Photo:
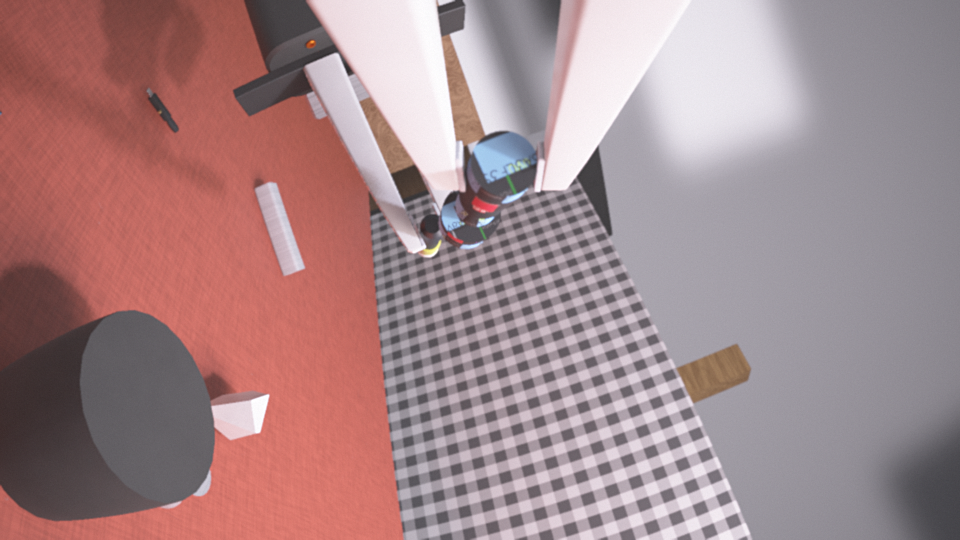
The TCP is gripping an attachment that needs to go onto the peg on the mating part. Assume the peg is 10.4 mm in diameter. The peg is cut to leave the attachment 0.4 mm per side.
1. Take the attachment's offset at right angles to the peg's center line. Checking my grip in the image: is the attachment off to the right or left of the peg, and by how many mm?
Right, 12.3 mm
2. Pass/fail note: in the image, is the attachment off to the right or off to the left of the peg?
Off to the right
